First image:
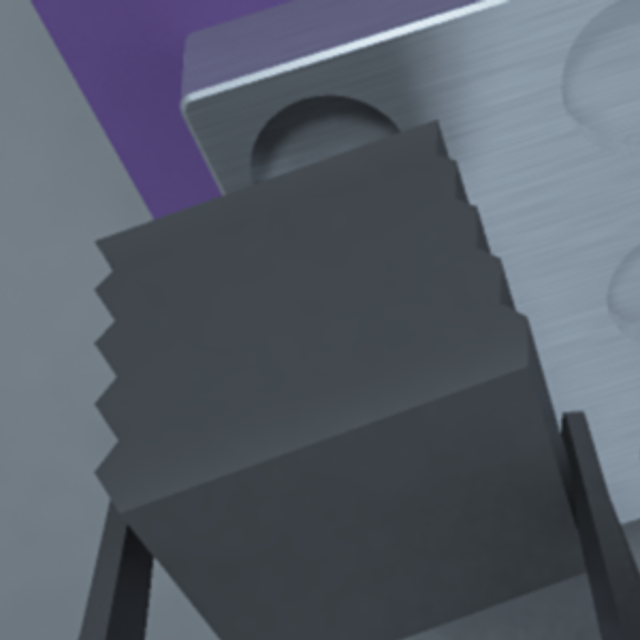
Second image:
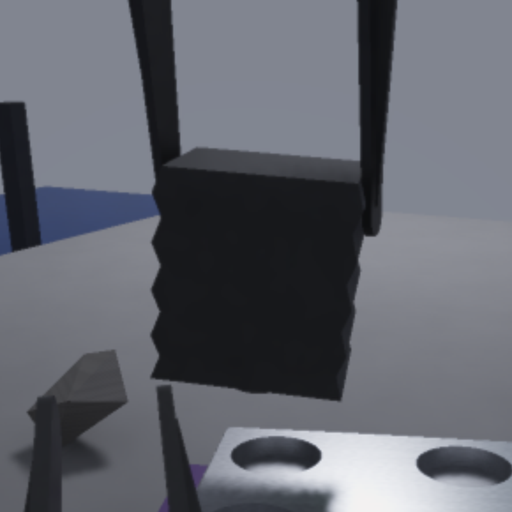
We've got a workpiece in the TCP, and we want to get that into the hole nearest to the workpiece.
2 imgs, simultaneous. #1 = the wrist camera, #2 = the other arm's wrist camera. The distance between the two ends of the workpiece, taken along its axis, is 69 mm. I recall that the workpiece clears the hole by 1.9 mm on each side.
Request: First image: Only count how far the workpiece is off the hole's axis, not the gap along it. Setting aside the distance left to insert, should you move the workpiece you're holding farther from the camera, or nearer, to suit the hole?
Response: Nearer
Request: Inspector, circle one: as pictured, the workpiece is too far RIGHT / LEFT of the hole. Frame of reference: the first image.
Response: Left
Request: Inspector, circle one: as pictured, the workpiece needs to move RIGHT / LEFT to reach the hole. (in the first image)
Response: Right
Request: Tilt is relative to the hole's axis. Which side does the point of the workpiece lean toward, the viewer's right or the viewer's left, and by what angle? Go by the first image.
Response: The viewer's left, 4.7°
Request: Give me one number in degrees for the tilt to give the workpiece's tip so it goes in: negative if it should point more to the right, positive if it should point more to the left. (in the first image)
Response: -4.7°
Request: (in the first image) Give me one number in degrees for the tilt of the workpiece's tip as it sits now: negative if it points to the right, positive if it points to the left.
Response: +4.7°
